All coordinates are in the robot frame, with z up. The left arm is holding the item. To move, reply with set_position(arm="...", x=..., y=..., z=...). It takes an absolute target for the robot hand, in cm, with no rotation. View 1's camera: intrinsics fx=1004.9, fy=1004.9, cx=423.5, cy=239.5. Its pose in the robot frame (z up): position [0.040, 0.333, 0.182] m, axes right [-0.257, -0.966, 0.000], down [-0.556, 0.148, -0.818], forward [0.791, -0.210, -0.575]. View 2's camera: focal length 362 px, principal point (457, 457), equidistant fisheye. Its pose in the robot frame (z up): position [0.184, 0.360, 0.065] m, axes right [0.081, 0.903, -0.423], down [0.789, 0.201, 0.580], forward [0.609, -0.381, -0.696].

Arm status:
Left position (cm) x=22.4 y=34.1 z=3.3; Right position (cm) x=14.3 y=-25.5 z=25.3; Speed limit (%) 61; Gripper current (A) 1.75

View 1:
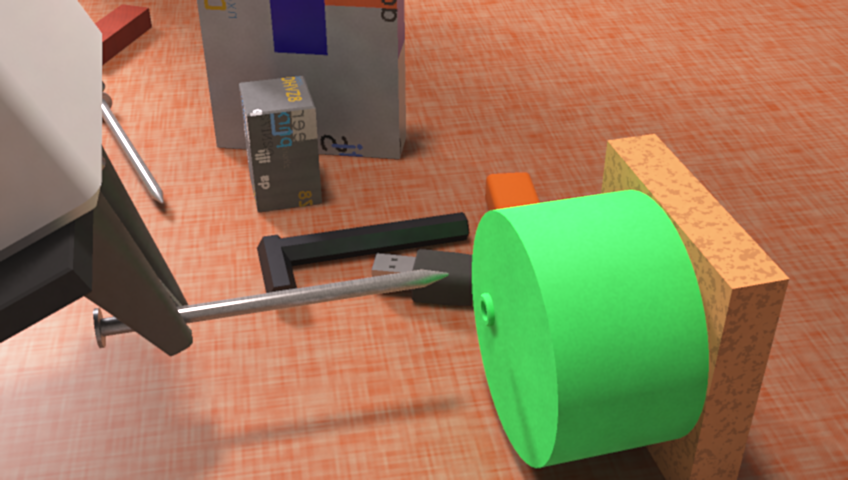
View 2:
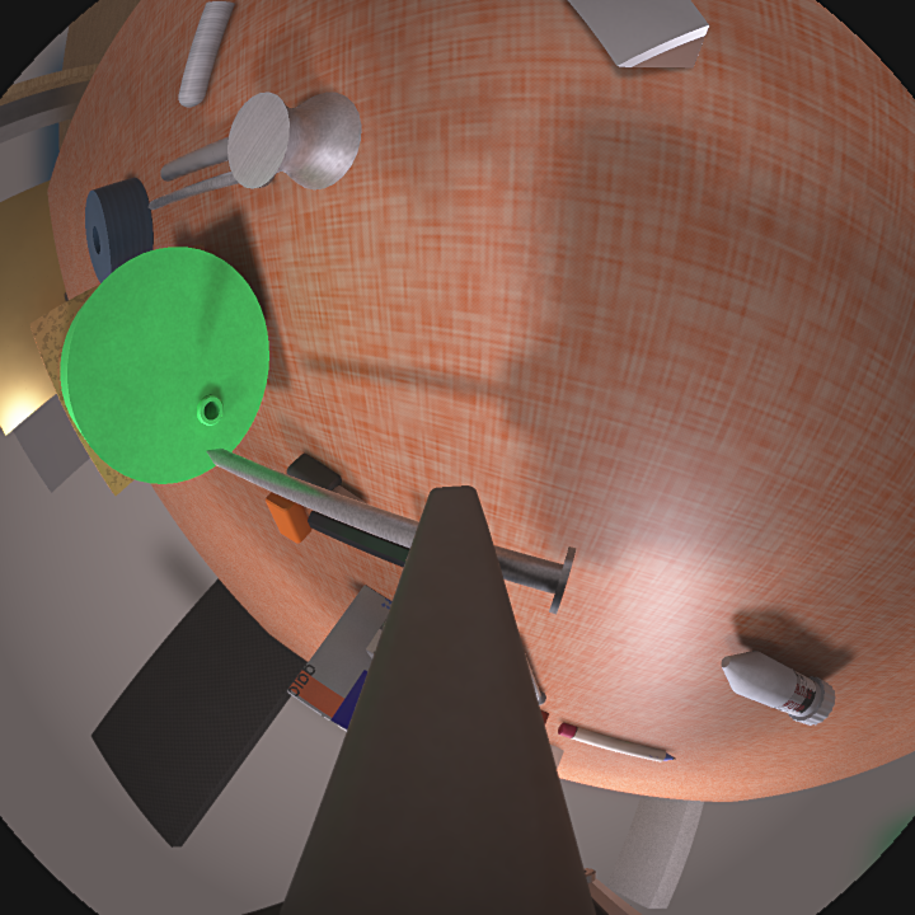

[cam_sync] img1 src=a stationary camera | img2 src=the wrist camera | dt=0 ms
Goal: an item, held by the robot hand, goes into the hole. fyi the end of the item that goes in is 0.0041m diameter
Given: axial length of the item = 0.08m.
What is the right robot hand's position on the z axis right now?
25.3

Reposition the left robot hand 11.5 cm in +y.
set_position(arm="left", x=22.4, y=45.6, z=3.3)

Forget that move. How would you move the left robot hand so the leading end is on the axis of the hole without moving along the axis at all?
set_position(arm="left", x=21.9, y=34.1, z=2.4)
